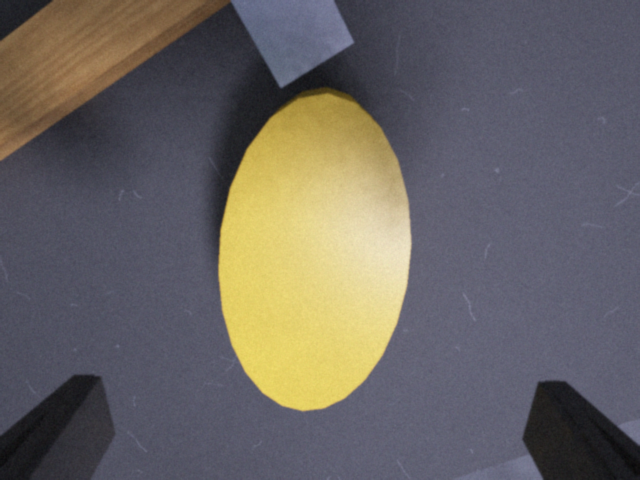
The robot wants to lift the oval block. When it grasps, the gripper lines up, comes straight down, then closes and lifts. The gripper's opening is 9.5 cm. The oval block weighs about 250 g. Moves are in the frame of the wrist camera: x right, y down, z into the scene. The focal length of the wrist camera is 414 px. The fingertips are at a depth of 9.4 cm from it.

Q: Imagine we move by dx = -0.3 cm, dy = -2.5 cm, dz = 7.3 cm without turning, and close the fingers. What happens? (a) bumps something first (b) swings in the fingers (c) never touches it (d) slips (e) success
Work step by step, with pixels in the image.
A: Open fingertips: [193, 269] and [429, 272]
Their height above the table: 3.0 cm
Way in: clear.
The fingers overlap it by 0.6 cm from their tips.
Width at the pads: 7.2 cm
Once gripped, the pads press on it head-on.
Weight: about 250 g
Center of mass: [314, 258], 0.1 cm horizontally from the middle of where it's gripped
The pads can hold that.
Answer: e
